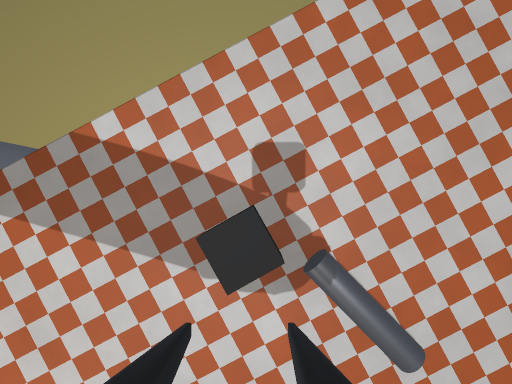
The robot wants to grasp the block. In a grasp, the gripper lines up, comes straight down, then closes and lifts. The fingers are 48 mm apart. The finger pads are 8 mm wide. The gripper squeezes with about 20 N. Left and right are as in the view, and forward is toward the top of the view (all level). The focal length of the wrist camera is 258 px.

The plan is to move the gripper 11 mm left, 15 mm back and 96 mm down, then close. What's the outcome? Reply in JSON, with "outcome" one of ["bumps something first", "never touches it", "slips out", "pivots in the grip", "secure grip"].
{"outcome": "slips out"}
